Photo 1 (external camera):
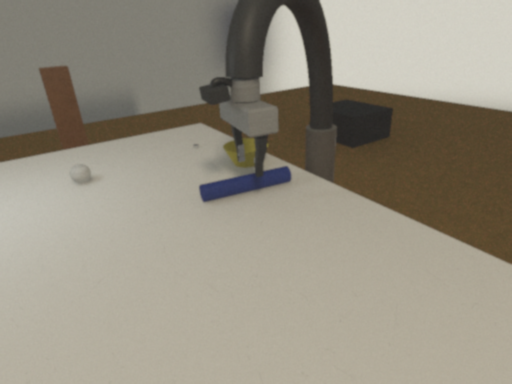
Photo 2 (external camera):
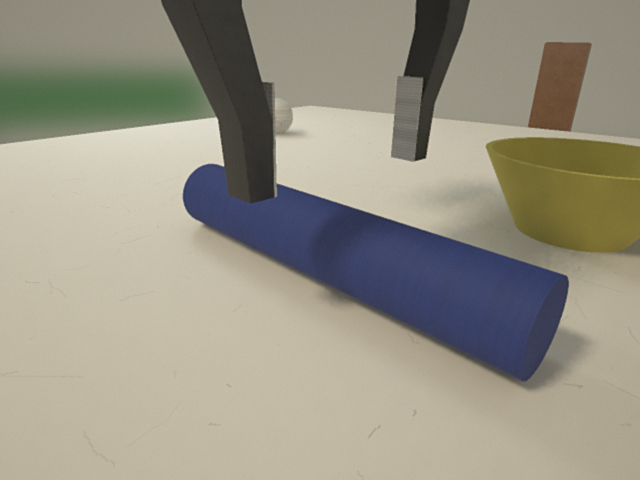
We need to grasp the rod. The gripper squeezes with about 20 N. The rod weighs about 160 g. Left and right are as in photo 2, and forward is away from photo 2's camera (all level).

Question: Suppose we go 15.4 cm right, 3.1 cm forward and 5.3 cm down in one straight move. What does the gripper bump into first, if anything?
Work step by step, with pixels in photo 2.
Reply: Path of the gripper's tip: (343, 173) to (634, 263)
Height above the table: 4.9 cm to -0.4 cm
After 4.6 cm, a finger hits the rod at (371, 221).
Answer: The rod
